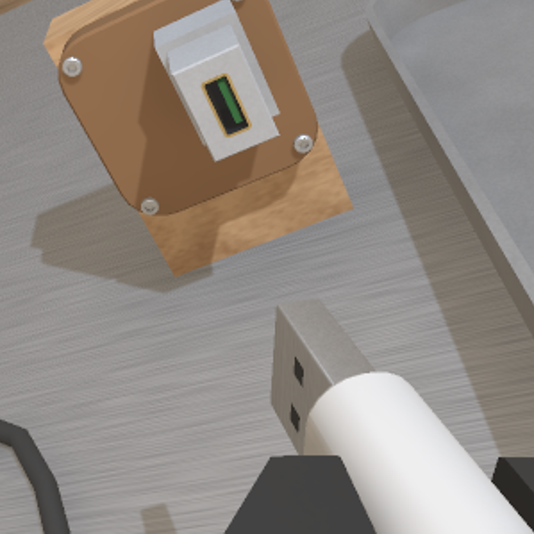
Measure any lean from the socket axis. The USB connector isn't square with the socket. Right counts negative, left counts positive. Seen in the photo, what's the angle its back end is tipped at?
-13°
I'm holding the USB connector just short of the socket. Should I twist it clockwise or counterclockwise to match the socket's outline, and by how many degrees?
Counterclockwise, 26 degrees.
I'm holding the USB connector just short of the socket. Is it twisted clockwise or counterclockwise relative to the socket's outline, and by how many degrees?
Clockwise, 26 degrees.
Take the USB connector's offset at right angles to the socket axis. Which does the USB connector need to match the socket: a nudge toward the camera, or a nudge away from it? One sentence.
It needs a nudge away from the camera.
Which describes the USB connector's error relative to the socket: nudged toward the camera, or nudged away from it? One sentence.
It's nudged toward the camera.
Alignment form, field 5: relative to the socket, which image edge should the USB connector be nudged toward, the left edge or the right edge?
Right edge
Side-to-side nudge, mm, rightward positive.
1.0 mm
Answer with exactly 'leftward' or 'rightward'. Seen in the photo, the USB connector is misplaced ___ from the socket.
leftward
